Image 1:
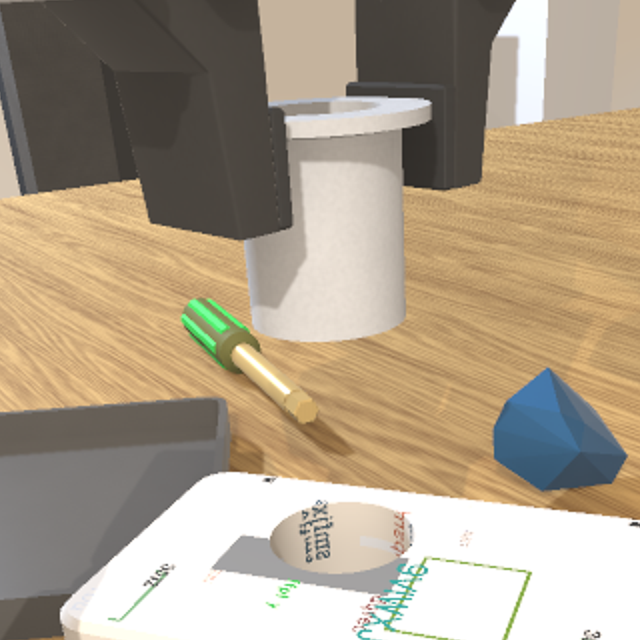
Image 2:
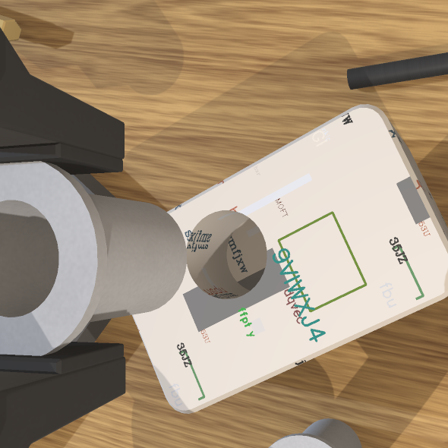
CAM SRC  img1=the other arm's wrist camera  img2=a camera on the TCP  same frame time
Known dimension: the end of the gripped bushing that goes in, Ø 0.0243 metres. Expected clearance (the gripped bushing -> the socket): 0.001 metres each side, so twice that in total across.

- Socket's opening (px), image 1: [342, 535]
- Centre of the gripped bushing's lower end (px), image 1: [329, 317]
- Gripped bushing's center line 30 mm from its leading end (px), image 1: [315, 108]
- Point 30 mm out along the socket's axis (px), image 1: [332, 376]
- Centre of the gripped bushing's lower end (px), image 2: [137, 257]
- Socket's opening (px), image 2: [225, 254]
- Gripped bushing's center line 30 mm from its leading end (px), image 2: [10, 258]
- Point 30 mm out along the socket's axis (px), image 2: [162, 254]
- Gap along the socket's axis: 40 mm
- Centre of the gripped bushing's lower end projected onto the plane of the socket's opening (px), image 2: [228, 256]
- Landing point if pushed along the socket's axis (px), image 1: [342, 537]

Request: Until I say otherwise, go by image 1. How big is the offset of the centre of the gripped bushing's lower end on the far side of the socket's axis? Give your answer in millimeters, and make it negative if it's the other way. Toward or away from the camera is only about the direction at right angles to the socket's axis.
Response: -1

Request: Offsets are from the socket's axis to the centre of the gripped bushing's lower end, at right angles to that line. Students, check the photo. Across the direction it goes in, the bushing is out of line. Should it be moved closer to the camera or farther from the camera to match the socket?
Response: Farther

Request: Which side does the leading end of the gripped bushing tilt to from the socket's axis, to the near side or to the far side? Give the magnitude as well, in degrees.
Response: 0 degrees
